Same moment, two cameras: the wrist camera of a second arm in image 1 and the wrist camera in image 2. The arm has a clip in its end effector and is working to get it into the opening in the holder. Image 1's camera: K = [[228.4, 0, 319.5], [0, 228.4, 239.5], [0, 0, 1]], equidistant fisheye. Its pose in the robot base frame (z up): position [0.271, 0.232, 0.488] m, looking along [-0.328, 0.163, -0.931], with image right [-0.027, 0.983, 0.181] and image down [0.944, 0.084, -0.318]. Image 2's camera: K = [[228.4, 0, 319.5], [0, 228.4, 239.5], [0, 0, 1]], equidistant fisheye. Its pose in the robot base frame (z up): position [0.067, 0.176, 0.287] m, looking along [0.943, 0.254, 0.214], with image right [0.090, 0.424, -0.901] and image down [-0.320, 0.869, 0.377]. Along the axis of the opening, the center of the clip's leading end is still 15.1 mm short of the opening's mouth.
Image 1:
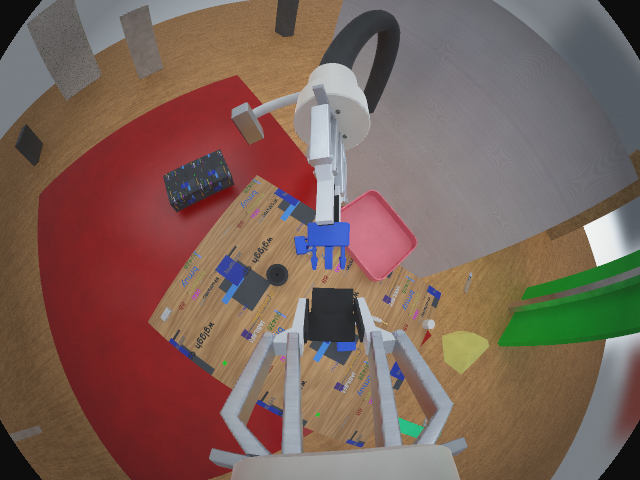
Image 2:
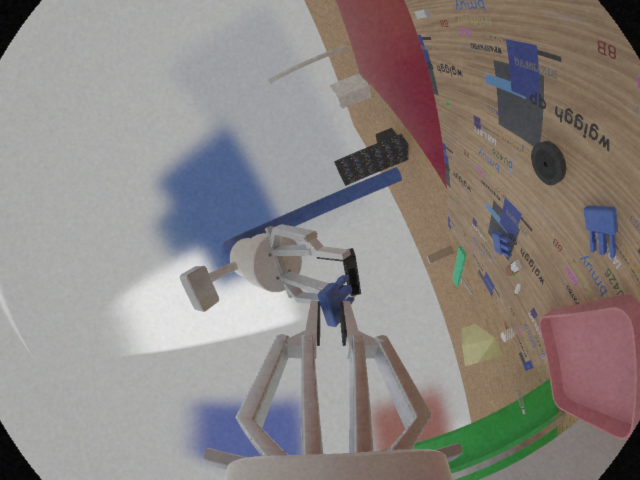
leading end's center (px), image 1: [328, 268]
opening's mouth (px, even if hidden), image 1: [332, 289]
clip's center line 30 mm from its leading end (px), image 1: [328, 229]
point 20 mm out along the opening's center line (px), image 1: [333, 264]
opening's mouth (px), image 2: [353, 281]
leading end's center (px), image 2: [348, 287]
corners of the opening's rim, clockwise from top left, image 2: [347, 268], [355, 267], [359, 293], [352, 294]
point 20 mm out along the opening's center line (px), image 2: [356, 293]
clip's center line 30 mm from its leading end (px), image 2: [330, 307]
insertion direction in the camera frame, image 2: [0.01, -0.32, 0.95]
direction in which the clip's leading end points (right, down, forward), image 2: [0.55, -0.36, 0.75]
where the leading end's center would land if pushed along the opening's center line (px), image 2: [346, 279]
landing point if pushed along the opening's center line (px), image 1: [327, 287]
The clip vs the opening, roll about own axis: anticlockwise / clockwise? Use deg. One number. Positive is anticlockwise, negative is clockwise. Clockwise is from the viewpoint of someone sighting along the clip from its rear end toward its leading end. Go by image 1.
+5.4
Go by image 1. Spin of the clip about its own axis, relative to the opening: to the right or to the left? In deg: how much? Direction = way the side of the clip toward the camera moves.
right, 5.4°
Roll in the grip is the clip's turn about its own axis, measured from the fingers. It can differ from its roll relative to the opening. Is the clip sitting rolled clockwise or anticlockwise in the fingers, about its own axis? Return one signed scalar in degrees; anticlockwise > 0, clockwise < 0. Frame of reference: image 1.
+20.6
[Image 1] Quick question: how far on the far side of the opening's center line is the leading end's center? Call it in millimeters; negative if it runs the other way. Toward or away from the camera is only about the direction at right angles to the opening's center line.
-5.8
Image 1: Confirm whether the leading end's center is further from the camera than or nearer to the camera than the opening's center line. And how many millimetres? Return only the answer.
nearer, 5.8 mm
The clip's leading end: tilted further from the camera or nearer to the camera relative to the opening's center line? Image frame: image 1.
further
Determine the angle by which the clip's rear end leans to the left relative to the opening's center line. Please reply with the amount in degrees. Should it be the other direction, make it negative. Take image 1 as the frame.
+1.3
